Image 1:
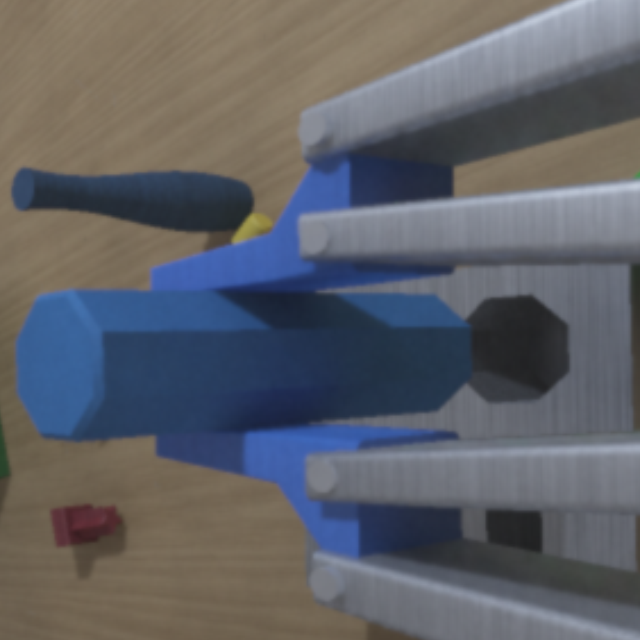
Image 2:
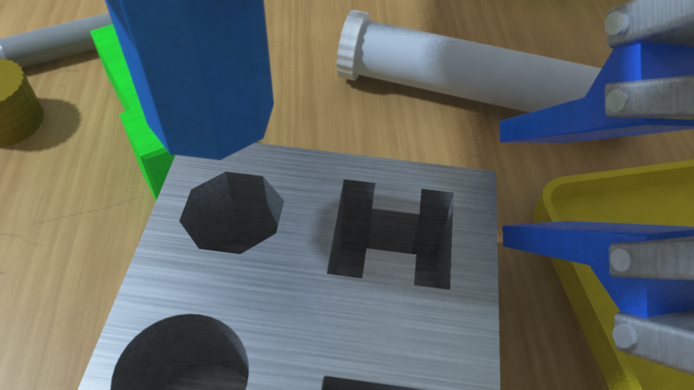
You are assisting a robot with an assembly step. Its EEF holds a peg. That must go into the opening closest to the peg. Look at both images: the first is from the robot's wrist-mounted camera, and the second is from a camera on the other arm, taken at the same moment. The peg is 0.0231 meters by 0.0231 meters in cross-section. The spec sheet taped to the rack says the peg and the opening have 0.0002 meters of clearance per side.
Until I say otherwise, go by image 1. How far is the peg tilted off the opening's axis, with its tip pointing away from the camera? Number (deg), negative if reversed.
0

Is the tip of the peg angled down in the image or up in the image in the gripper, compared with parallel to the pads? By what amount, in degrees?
0 deg
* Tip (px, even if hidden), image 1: [416, 353]
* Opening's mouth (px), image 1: [509, 350]
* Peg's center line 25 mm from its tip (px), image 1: [330, 356]
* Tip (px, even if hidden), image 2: [212, 117]
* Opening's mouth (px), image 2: [232, 210]
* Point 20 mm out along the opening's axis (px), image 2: [220, 156]
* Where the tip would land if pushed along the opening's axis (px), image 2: [232, 210]
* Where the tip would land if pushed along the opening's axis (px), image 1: [509, 350]
